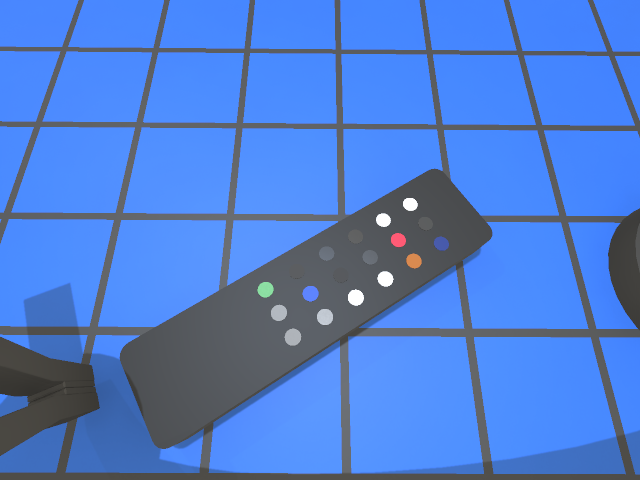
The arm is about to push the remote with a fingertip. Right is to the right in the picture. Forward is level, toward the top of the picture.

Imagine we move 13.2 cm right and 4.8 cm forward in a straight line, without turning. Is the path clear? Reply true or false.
false
